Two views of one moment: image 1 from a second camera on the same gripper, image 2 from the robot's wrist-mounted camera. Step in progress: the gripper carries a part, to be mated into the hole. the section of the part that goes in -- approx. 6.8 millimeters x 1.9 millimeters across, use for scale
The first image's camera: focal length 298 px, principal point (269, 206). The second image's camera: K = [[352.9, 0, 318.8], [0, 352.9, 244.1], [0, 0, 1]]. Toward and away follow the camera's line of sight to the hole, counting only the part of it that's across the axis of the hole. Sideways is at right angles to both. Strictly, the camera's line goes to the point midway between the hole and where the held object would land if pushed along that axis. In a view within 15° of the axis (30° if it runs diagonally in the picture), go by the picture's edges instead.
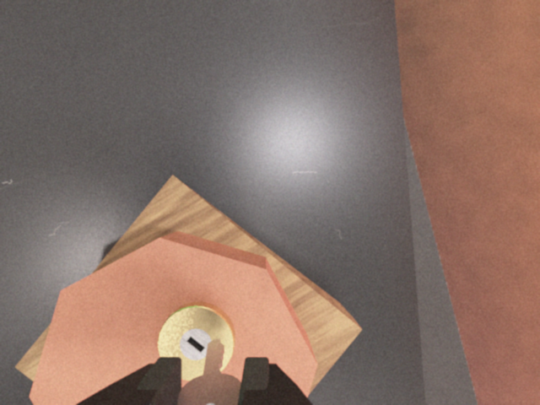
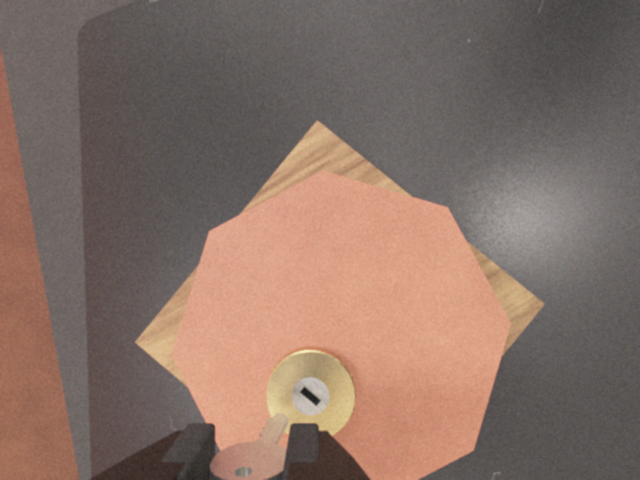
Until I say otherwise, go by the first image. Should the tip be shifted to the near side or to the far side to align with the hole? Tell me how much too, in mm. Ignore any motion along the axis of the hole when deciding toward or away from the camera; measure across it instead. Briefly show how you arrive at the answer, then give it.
The first image: tip at (217, 341), hole at (195, 344)
The second image: tip at (279, 416), hole at (310, 396)
Let g be the gap along the axis, d the offset away from the first image's camera, and s the offset to the right in the first image
s ≈ 7.5 mm
In the first image it looks -4.0 mm out along the axis: 0.47 g + 0.88 d - 0.05 s = -4.0
In the second image it looks 7.1 mm out along the axis: 0.38 g - 0.9 d - 0.23 s = 7.1
Solving: g = 5.9 mm, d = -7.3 mm
So: 7.3 mm to the far side
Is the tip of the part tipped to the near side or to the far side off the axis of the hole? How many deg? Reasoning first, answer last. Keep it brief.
If it were straight, the part would be seen about 26° from end-on
It's seen about 29° from end-on
Its rear end leans 29 - 26 = 3° to the far side, so its tip points to the near side
So: 3° to the near side
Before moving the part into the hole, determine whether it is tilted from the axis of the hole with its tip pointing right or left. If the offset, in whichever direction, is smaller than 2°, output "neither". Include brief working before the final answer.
Tip at (217, 341)
30 mm back along its center line: (211, 397)
If it were straight, that would be at (201, 390)
The difference has a component of 11.8 px right
At about 3.52 px/mm, that's 11.8 / 3.52 = 3.4 mm
Its rear end leans asin(3.4 / 30) = 7° that way, so its tip points left
So: Left
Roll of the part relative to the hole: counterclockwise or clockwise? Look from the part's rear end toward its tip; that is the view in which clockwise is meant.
Counterclockwise
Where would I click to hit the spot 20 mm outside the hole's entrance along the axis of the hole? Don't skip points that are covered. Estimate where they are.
(182, 373)
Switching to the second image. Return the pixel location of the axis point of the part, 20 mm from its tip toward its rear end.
(262, 445)
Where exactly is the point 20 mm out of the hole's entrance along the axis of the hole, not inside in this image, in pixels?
(306, 425)
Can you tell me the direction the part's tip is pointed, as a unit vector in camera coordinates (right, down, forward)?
[0.12, 0.09, 0.99]
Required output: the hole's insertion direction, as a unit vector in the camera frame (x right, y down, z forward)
[0.02, 0.02, 1.00]
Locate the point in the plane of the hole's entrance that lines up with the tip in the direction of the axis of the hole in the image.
(282, 408)
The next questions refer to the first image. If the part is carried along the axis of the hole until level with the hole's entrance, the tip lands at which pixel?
(219, 334)
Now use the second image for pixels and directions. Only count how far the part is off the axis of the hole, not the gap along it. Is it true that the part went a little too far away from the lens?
Yes
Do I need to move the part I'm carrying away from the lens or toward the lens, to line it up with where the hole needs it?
I need to move it toward the lens.
